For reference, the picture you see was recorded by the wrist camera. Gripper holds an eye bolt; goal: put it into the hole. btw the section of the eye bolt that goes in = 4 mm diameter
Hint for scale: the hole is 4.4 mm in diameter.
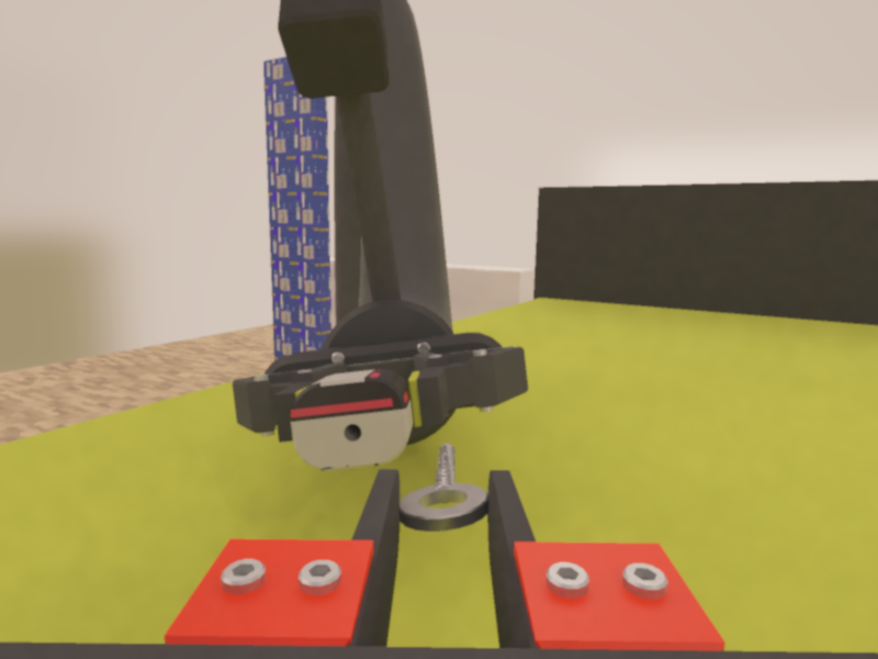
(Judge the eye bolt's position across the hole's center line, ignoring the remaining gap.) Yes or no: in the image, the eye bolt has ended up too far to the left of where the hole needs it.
No

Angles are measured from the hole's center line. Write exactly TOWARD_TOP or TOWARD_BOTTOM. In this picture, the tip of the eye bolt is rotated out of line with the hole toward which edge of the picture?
TOWARD_TOP

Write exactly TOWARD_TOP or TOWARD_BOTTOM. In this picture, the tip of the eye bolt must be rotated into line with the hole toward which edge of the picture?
TOWARD_BOTTOM

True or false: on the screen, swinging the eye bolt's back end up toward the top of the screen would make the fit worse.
False

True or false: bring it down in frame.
False

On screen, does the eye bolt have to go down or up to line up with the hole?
Up

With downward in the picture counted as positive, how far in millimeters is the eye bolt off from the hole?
+3 mm
